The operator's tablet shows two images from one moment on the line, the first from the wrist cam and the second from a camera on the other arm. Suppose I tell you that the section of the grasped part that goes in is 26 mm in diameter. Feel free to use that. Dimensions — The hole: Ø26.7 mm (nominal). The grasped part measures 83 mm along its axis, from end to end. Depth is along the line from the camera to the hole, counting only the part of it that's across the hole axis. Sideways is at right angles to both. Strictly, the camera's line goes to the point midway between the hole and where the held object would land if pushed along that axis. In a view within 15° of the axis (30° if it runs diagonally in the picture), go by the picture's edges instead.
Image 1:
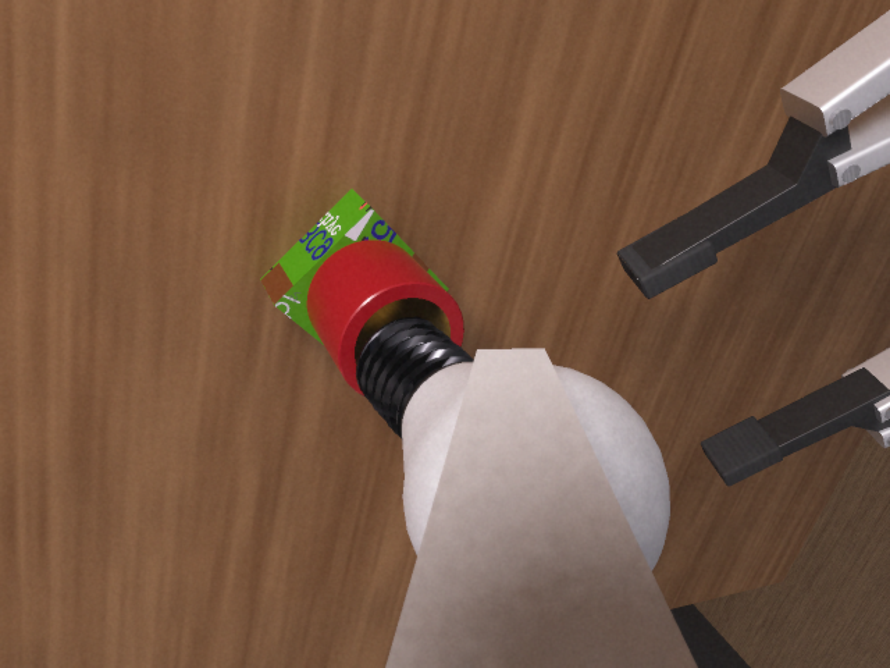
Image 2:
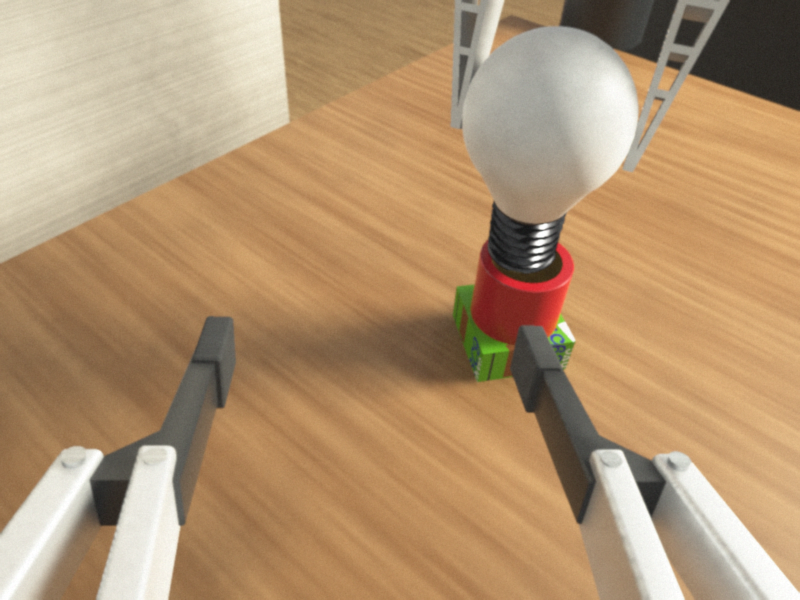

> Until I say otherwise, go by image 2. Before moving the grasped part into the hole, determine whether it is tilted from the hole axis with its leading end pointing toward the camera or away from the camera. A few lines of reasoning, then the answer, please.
If it were straight, the grasped part would be seen about 51° from end-on
It's seen about 45° from end-on
Its rear end leans 51 - 45 = 6° toward the camera, so its leading end points away from the camera
Final answer: Away

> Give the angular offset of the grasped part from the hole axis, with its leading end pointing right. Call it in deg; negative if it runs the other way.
1

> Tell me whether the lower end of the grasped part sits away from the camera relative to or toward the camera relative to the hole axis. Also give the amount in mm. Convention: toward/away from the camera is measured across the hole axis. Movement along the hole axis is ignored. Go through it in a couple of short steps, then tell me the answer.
Image 2: leading end at (520, 249), hole at (526, 258)
Image 1: leading end at (398, 360), hole at (403, 344)
Let g be the gap along the axis, d the offset away from image 2's camera, and s the offset to the right in image 2
s ≈ -2.9 mm
In image 2 it looks 2.7 mm out along the axis: 0.77 g + 0.64 d + 0.01 s = 2.7
In image 1 it looks -3.5 mm across the axis (right is positive): -0.94 d + 0.35 s = -3.5
Solving: g = 1.3 mm, d = 2.6 mm
Final answer: 2.6 mm away
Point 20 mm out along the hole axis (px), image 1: (435, 385)
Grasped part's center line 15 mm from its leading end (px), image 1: (427, 388)
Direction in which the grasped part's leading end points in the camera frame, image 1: [-0.52, -0.44, 0.74]
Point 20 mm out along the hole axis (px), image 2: (537, 215)
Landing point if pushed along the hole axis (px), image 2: (520, 252)
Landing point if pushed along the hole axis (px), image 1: (396, 357)
